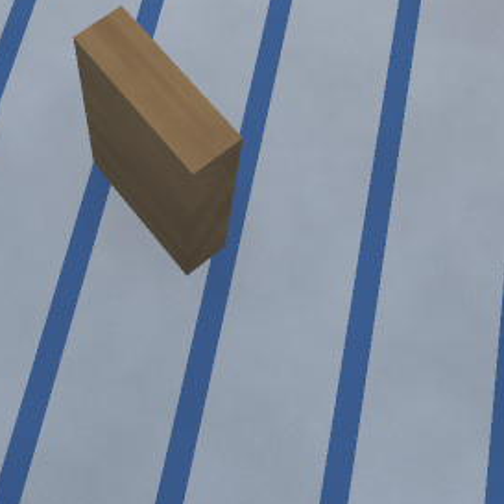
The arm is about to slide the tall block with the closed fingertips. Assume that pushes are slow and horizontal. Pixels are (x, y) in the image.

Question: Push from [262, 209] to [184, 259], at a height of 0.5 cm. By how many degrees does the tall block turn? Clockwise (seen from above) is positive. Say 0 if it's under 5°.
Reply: 39
